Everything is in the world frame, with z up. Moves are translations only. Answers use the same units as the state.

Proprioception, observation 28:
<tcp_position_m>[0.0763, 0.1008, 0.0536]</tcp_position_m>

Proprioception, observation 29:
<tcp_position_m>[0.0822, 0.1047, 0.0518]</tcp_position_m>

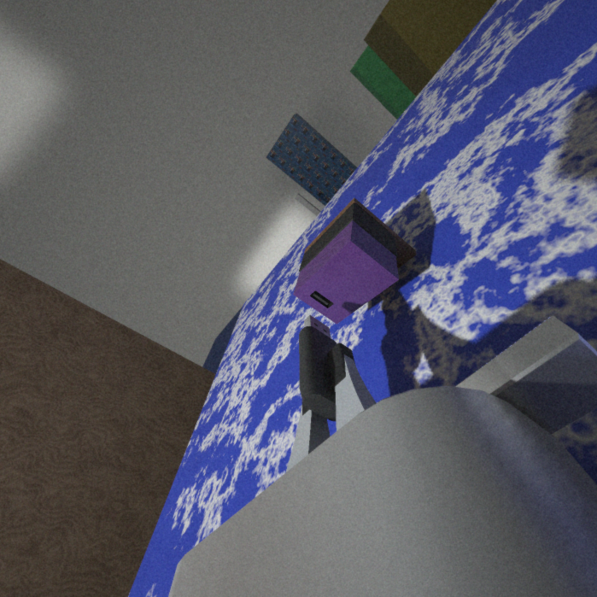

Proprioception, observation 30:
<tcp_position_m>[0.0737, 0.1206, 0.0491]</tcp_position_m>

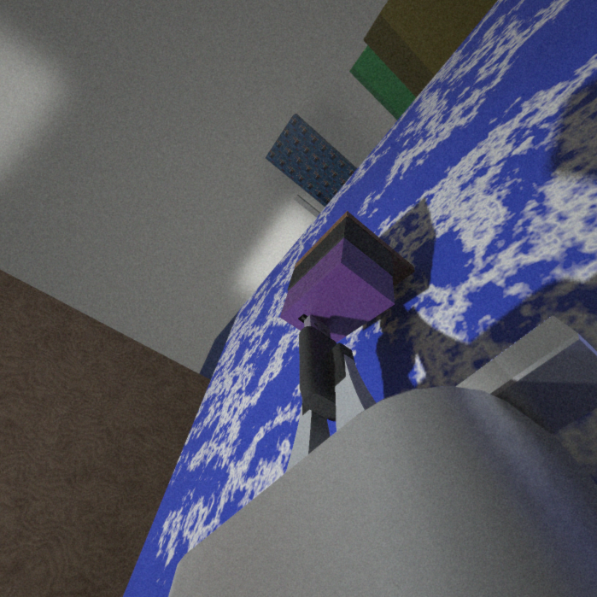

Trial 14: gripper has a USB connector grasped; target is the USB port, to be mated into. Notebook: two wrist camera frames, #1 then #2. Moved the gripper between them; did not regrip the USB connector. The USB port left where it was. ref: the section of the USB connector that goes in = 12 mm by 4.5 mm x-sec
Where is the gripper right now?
[0.0737, 0.1206, 0.0491]
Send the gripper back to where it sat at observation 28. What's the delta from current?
[0.0026, -0.0198, 0.0045]
